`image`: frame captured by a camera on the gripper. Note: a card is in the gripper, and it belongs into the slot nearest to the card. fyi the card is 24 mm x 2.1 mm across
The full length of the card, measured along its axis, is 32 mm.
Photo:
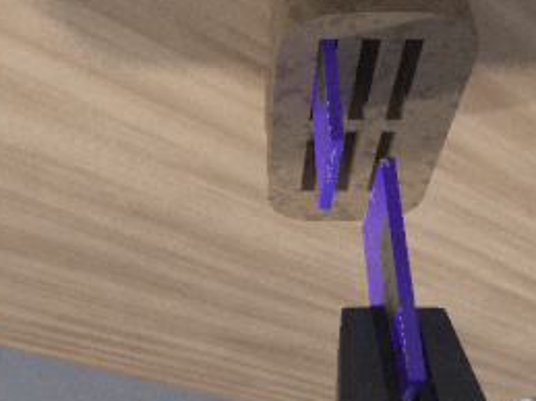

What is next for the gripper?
It's lined up and straight, so push it straight in.
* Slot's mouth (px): (363, 82)
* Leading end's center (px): (376, 193)
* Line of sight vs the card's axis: 63°
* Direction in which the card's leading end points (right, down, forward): [0.00, -0.77, 0.64]
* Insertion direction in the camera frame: [0.00, -0.77, 0.64]
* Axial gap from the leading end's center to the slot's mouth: 22 mm
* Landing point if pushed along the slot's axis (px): (363, 81)
